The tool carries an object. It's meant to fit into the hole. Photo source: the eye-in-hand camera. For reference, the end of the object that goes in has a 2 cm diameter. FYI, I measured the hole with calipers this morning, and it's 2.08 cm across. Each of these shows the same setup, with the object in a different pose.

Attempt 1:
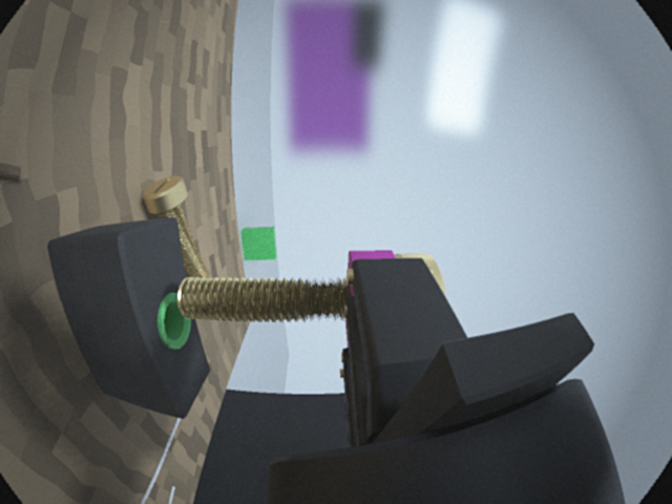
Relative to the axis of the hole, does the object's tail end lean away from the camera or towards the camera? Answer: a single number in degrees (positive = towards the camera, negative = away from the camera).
0
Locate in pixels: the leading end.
[187, 297]
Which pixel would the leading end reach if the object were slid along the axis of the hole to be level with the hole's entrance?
[167, 296]

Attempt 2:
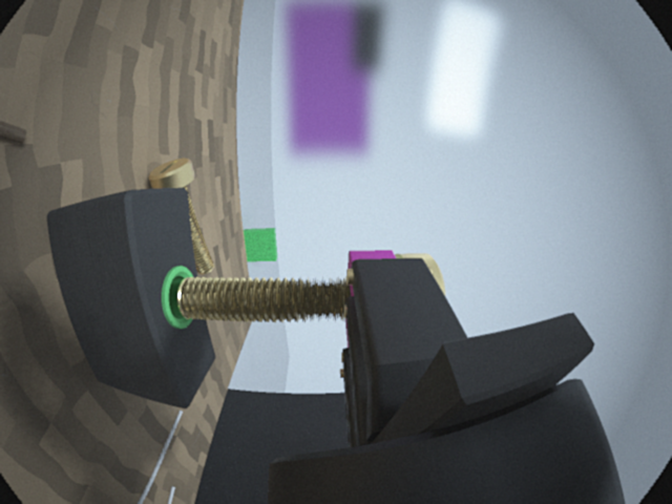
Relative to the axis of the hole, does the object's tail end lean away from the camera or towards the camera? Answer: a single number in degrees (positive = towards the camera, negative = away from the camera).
0
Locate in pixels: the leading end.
[187, 297]
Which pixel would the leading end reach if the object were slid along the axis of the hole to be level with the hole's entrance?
[182, 297]

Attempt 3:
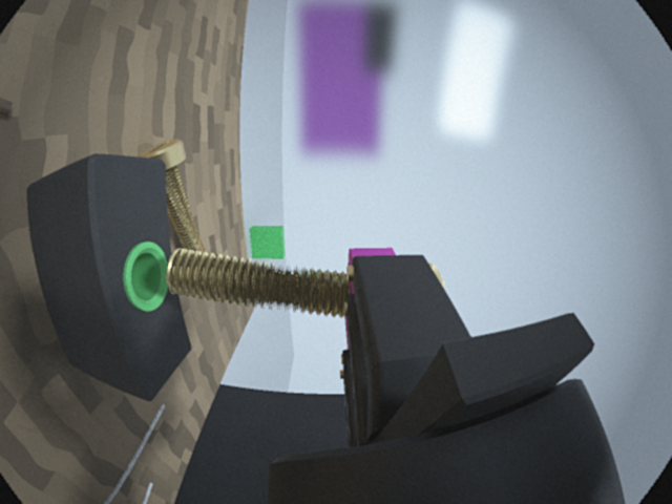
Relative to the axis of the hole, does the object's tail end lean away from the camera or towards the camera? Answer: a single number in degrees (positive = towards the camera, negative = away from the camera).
-11
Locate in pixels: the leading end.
[175, 270]
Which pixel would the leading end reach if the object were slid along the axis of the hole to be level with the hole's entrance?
[155, 269]

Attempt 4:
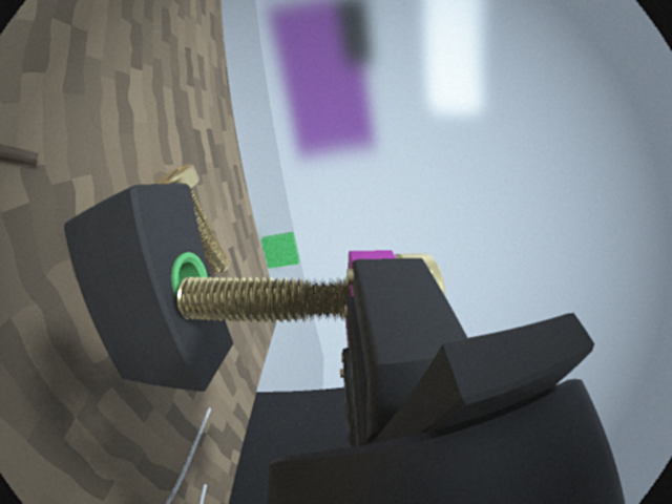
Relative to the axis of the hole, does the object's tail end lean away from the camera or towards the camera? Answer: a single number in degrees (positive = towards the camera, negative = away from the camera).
-6
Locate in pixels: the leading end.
[187, 297]
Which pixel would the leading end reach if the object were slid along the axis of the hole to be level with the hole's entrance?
[184, 298]
